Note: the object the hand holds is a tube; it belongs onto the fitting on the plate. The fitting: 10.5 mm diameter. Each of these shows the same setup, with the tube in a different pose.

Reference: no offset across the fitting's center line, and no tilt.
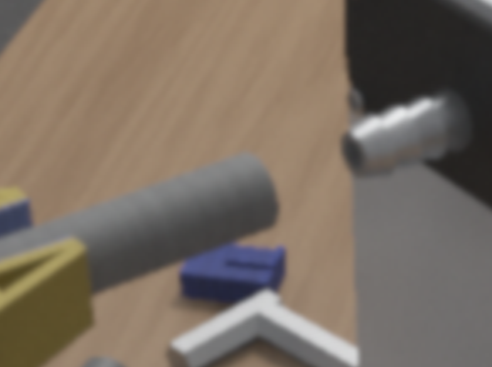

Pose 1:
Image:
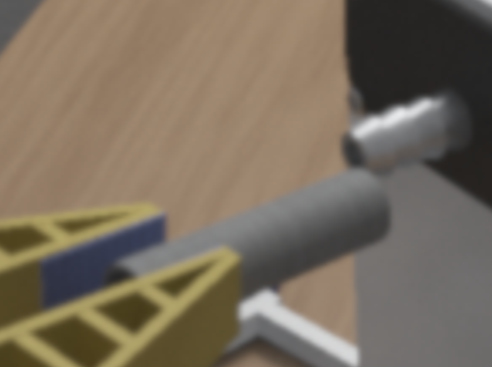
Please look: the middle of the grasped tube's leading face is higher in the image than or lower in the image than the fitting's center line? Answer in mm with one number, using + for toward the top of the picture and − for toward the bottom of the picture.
-8.4
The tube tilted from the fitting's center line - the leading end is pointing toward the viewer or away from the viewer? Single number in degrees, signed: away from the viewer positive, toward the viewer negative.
9

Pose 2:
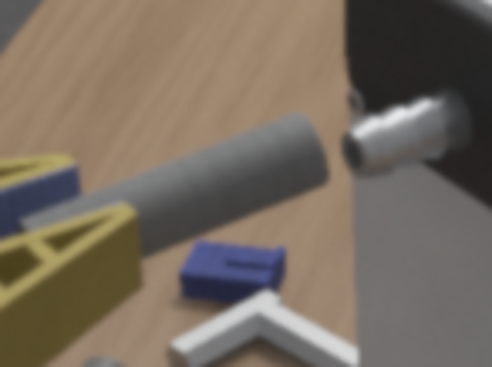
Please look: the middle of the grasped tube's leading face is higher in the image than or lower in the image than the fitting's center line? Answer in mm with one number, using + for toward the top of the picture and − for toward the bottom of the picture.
3.4
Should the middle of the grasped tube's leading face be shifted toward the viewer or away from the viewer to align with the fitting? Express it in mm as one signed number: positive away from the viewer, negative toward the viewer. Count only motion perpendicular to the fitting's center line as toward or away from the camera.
-2.5
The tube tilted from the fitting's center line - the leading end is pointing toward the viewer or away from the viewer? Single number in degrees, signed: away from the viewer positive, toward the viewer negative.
-11

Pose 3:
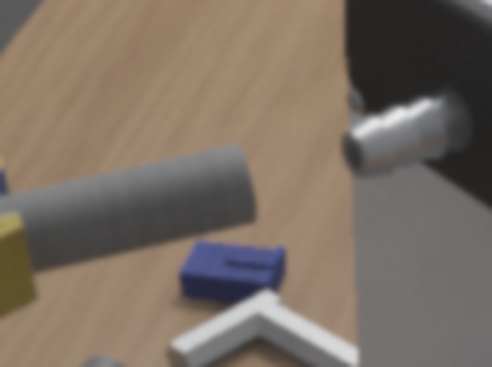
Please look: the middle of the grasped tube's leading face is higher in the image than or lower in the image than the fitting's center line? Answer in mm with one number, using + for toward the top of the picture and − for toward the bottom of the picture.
1.7
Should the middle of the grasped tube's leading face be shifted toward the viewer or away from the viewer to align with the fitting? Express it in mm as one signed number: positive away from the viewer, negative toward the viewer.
1.7
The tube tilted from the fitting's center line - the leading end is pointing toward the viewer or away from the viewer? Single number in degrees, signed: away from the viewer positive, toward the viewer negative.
-18

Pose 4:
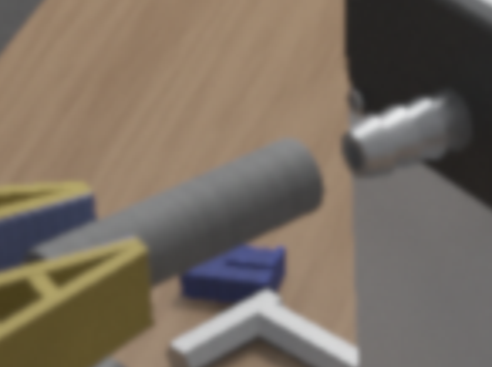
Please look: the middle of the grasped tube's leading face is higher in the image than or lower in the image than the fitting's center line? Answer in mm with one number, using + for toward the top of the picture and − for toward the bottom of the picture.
0.1
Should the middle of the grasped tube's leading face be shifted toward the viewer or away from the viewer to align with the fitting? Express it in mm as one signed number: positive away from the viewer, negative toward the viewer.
0.0
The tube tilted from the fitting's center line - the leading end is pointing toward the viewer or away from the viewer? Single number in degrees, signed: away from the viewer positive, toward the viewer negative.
5

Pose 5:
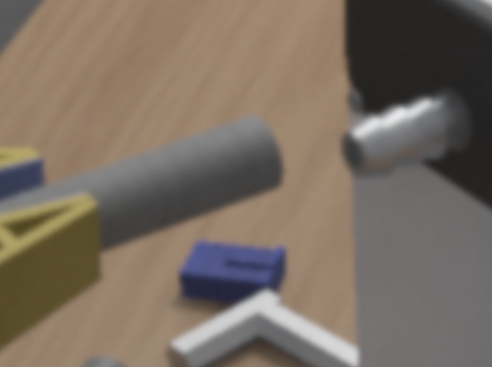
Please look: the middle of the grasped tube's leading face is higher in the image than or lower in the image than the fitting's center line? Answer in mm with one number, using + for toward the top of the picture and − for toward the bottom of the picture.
5.5
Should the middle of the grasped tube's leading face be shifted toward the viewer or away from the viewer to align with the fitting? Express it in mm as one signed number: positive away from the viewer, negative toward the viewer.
-10.7
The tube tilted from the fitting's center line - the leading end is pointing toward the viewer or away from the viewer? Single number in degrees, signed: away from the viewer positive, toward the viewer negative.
-3

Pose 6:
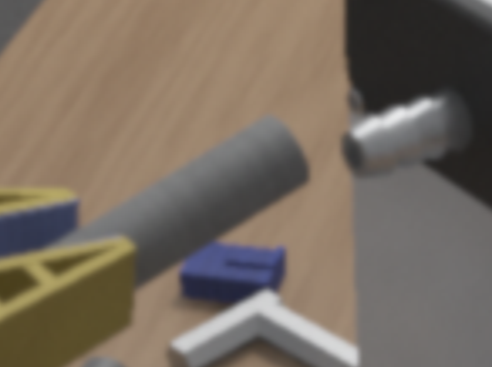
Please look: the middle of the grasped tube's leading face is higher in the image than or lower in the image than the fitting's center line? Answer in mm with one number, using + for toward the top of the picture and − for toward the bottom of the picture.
4.7
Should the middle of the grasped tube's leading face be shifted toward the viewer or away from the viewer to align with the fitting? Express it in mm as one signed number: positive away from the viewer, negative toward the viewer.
-2.6
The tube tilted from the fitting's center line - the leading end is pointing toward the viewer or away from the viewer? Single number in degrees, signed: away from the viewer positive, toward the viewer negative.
-7

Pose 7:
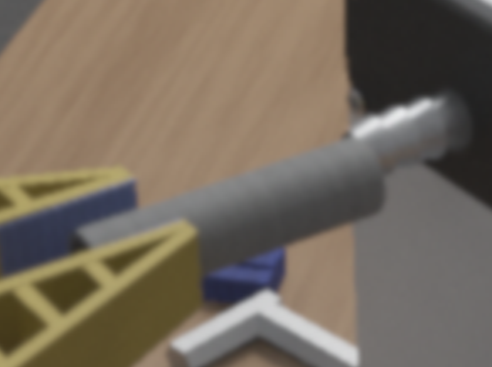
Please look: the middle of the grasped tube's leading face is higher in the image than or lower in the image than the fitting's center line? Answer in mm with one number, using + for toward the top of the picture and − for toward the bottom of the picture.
-3.6
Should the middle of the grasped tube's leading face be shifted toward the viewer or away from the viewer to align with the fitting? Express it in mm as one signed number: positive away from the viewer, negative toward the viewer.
10.6
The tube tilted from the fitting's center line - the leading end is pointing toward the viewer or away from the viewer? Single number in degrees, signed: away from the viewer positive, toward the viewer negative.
-2
